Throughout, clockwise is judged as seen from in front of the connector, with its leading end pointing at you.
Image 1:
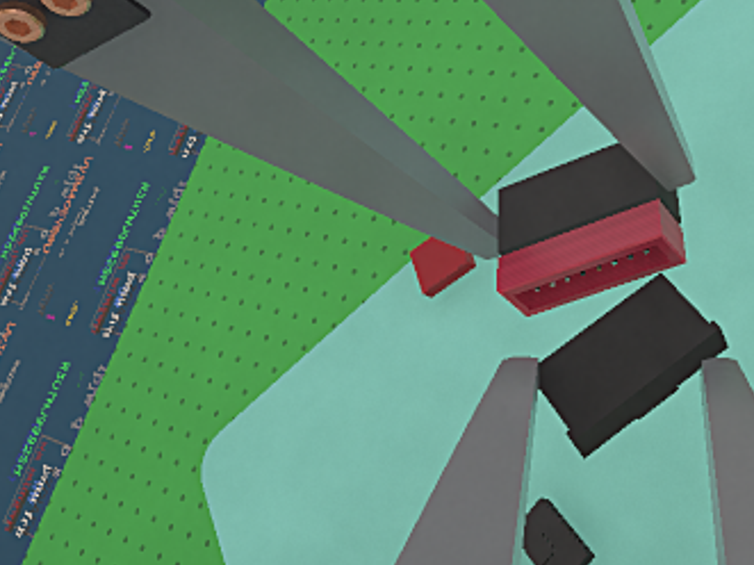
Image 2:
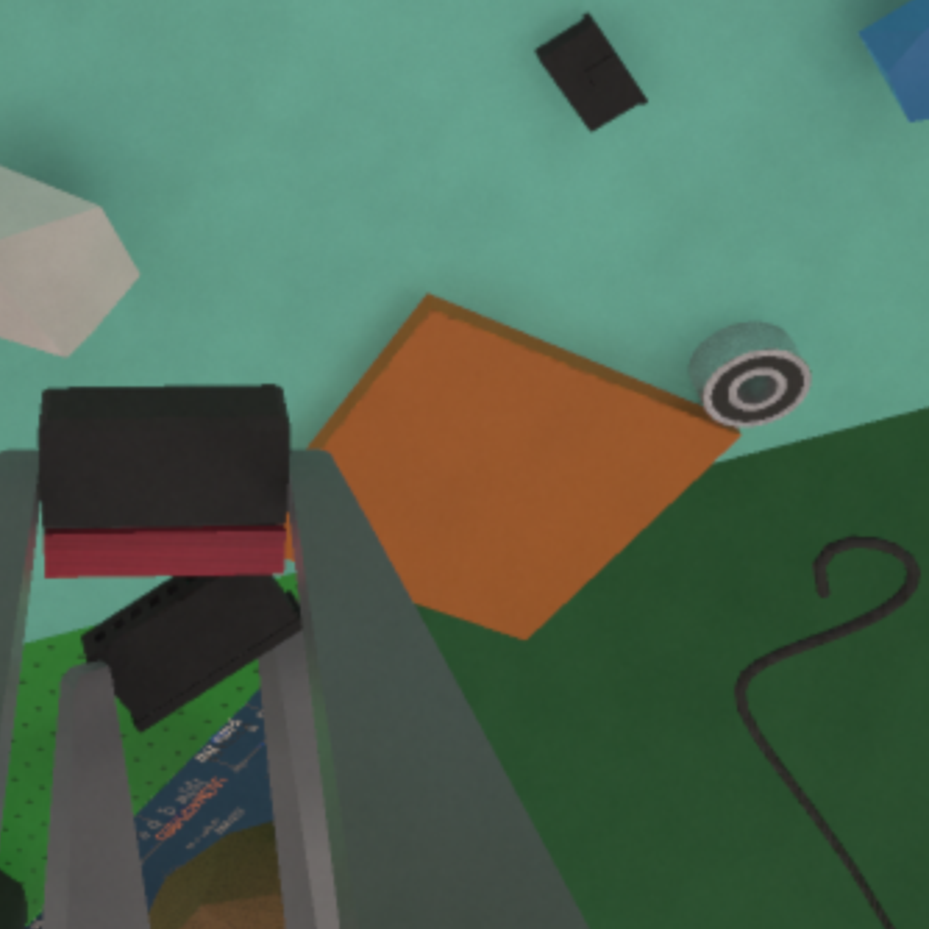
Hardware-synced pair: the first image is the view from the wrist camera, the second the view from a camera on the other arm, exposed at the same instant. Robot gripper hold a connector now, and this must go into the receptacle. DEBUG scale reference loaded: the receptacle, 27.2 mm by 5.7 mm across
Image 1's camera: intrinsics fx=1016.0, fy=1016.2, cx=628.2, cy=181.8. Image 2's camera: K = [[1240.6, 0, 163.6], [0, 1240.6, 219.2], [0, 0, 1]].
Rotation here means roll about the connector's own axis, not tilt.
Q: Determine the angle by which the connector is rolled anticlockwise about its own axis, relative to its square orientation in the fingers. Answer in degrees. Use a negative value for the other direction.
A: -20

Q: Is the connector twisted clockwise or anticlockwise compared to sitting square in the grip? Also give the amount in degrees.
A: 20 deg clockwise

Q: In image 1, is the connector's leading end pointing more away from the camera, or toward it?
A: away
